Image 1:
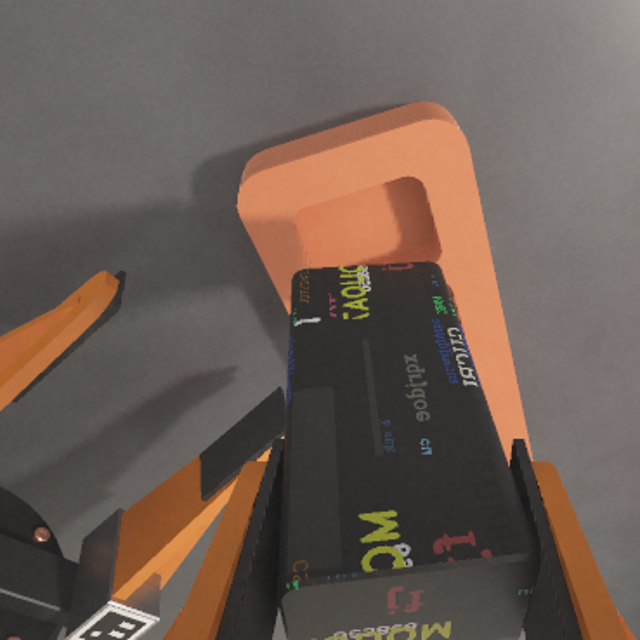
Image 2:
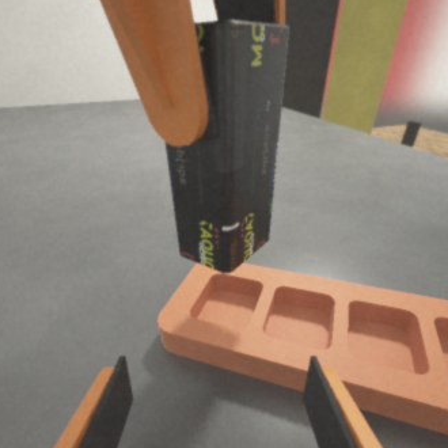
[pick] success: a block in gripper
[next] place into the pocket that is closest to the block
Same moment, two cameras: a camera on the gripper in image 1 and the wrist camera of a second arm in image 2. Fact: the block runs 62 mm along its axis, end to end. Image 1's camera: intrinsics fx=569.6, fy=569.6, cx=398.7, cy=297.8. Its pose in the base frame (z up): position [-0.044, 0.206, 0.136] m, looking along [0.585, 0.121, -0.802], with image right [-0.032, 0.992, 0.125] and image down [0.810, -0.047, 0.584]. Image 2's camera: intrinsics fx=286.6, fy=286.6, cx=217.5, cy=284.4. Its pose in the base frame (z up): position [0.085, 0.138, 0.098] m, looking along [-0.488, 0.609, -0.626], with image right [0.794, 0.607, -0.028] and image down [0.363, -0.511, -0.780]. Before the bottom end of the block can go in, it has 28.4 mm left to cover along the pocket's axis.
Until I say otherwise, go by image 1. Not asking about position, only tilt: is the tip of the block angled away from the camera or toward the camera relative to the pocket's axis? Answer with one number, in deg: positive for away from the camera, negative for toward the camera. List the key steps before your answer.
If it were straight, the block would be seen about 37° from end-on
It's seen about 37° from end-on
Its rear end leans 37 - 37 = 0°
Answer: 0
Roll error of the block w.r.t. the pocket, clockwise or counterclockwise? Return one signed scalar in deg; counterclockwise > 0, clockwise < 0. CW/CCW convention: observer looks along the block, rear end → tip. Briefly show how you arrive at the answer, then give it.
Across its tip, its midline runs from (298, 315) to (437, 306)
Matched to the pocket, that would run from (302, 330) to (435, 291)
So it's rolled about 16° clockwise
Answer: -16
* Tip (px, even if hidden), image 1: (368, 310)
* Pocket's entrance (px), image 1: (370, 238)
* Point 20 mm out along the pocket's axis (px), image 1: (377, 284)
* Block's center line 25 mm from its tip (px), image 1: (380, 397)
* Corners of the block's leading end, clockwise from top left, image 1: (293, 270), (440, 261), (434, 346), (303, 356)
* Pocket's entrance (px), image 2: (228, 298)
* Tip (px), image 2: (225, 246)
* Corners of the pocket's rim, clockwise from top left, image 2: (214, 271), (265, 282), (246, 331), (186, 316)
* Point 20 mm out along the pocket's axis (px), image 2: (228, 261)
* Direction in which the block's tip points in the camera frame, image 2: [0.03, 0.78, 0.63]
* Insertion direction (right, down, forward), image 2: [0.03, 0.78, 0.63]
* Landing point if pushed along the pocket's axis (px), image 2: (226, 302)
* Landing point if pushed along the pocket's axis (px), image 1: (359, 242)
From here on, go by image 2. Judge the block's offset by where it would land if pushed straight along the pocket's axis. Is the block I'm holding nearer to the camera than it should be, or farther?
It's nearer than it should be.
